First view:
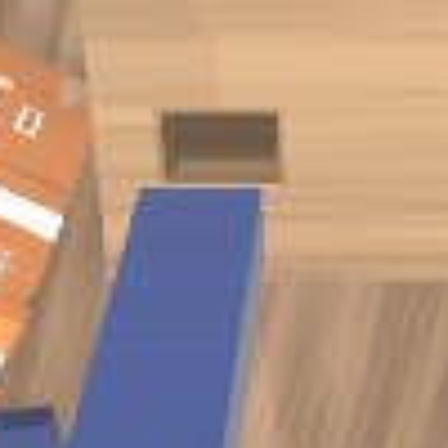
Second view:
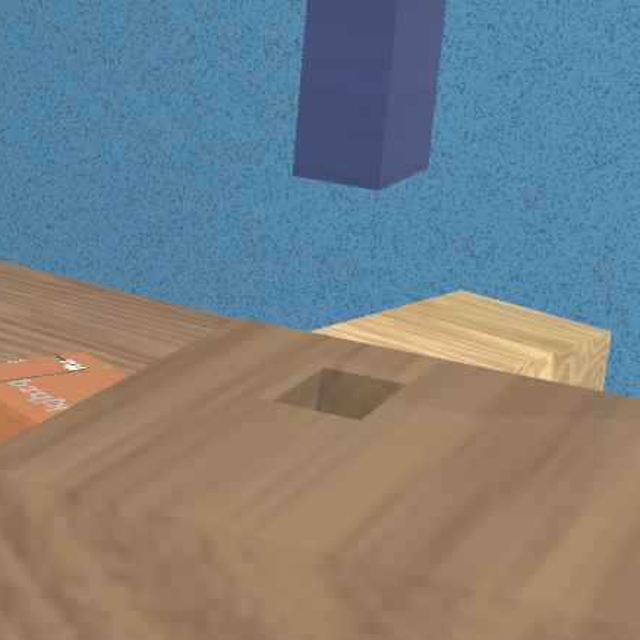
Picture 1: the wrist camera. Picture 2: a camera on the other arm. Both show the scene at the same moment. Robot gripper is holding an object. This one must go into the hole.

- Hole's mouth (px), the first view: [220, 151]
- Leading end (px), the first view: [203, 221]
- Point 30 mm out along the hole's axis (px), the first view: [191, 289]
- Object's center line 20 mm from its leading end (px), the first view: [181, 326]
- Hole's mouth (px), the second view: [339, 387]
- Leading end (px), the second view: [362, 172]
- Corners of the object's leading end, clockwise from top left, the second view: [292, 175], [347, 154], [428, 168], [378, 190]
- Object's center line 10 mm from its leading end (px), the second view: [375, 33]
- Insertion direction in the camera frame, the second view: [-0.10, 0.94, 0.33]
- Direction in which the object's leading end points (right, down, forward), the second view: [-0.10, 0.94, 0.34]
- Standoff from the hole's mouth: 16.6 mm
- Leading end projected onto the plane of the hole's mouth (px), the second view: [341, 386]
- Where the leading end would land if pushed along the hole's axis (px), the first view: [218, 150]
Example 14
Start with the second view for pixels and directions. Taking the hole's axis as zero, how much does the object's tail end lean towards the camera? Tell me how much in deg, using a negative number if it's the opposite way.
0
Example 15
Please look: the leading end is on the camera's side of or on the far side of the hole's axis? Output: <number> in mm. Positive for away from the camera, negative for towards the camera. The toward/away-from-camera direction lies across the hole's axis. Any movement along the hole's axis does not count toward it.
0.1
